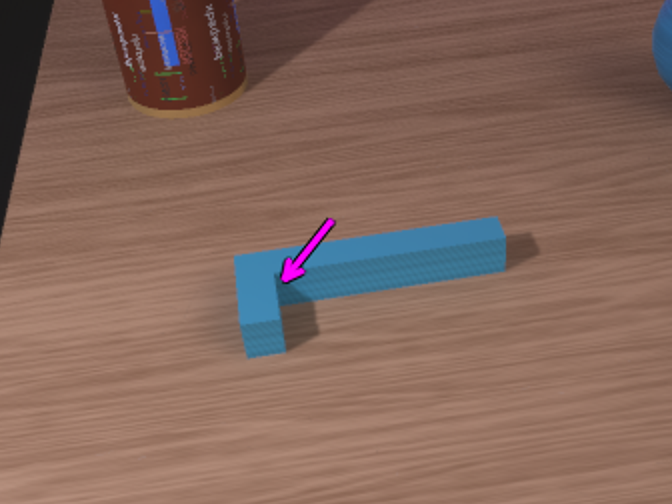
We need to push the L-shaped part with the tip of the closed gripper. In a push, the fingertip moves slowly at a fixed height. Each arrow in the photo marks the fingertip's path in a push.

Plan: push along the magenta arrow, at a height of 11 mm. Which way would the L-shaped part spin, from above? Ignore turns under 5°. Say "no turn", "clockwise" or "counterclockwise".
counterclockwise

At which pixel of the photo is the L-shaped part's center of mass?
(349, 273)

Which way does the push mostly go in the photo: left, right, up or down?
down

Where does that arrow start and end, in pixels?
From (330, 221) to (285, 278)
